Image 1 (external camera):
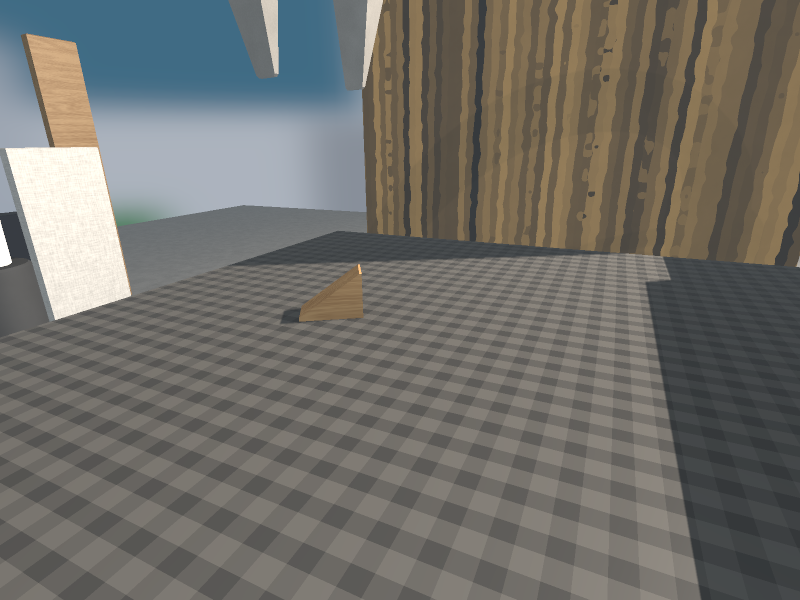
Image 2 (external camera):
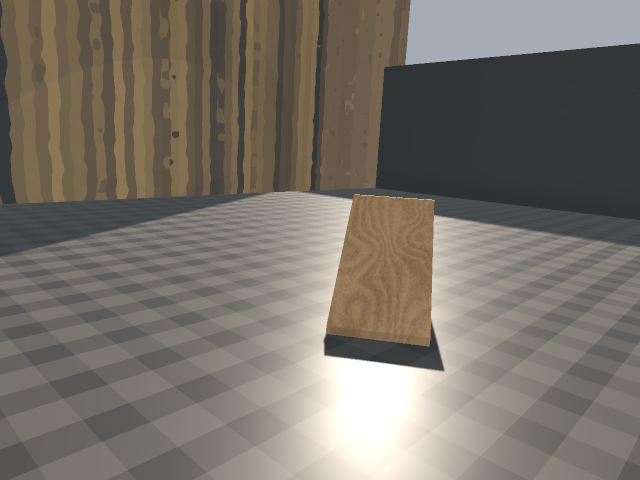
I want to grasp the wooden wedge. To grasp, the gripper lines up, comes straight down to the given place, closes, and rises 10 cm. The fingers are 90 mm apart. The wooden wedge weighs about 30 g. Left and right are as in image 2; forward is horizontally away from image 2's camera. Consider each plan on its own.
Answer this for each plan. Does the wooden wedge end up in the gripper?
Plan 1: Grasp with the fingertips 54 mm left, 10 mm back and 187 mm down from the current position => No
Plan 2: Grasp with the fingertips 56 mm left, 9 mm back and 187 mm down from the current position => No
